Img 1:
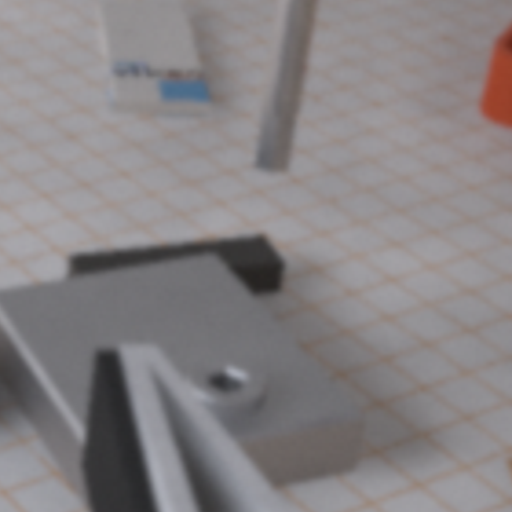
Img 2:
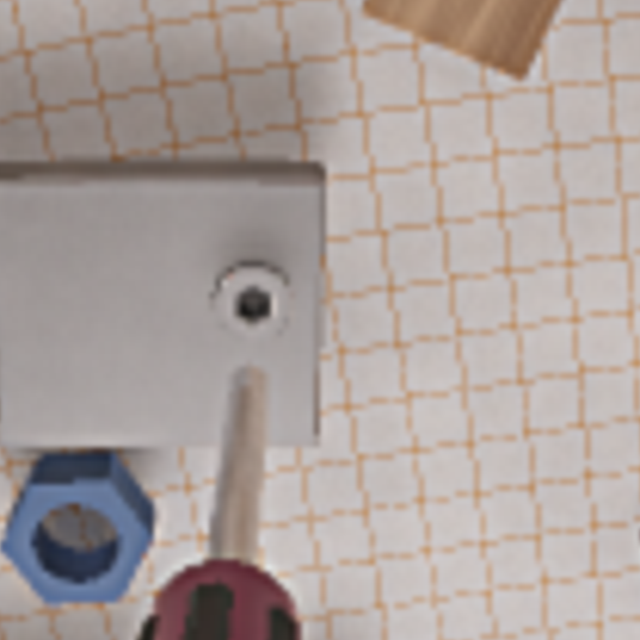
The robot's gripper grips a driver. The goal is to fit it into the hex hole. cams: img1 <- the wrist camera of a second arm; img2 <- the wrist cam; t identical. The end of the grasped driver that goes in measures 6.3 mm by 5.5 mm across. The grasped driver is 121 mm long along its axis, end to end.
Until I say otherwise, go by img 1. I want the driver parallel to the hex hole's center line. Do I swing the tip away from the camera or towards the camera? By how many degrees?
Away, 3°

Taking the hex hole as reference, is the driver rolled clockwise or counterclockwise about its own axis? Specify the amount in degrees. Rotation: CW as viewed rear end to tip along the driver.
Unclear from this view: probably between 7° clockwise and 33° counterclockwise. I'd look again from closer, or from another side.

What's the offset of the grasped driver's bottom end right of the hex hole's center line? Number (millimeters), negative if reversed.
1.9

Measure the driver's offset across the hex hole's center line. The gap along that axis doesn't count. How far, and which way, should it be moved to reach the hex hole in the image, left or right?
1.9 mm left

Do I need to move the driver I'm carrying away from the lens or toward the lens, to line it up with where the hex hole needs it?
I need to move it toward the lens.

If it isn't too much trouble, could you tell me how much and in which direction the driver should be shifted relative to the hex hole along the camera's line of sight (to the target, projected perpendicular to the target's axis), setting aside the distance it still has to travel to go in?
2.4 mm toward the camera
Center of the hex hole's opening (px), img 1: x=226, y=380
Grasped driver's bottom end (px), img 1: x=271, y=166
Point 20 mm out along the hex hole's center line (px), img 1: x=241, y=284
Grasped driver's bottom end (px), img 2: x=249, y=381
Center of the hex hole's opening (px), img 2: x=253, y=305
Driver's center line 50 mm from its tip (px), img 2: x=234, y=529
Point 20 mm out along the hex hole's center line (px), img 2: x=254, y=347
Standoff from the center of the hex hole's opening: 41.8 mm
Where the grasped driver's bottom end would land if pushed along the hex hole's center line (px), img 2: x=248, y=289
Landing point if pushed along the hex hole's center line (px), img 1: x=238, y=374
